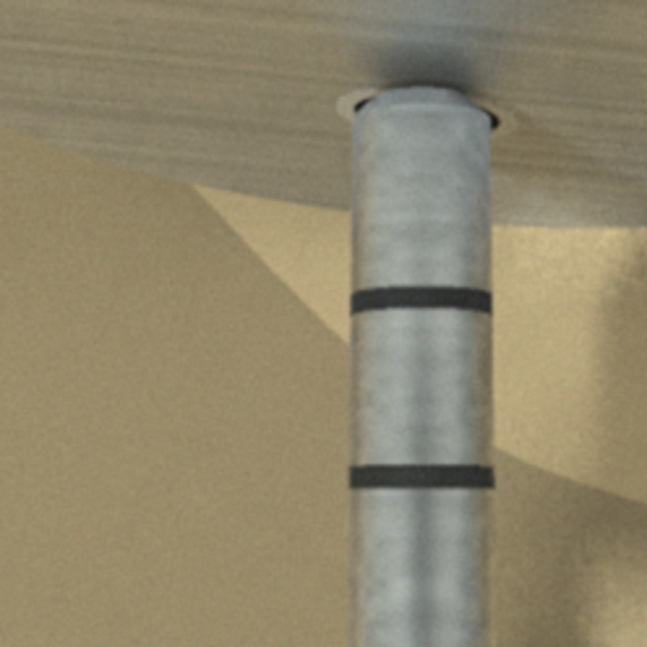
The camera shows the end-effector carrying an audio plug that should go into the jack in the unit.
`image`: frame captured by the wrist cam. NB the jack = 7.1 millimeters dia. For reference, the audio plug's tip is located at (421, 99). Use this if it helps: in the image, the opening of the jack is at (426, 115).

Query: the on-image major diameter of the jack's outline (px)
147 px
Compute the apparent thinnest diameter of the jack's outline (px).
40 px
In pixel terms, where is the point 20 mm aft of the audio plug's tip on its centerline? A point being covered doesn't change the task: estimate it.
(421, 549)
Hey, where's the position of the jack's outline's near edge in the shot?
(429, 94)
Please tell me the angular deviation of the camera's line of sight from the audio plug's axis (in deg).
76 degrees
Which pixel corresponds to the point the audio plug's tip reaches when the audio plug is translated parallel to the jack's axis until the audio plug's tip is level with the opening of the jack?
(422, 91)
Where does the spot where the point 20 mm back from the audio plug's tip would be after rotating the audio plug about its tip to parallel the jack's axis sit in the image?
(376, 547)
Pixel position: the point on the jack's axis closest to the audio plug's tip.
(426, 123)
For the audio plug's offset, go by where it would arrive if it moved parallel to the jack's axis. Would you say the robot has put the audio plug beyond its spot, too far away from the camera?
No
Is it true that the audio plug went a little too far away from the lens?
No
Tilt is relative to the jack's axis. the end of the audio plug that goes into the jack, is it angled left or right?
left
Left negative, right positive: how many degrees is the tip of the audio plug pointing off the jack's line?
-6°
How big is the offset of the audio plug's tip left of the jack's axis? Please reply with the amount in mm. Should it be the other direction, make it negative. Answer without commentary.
0.3
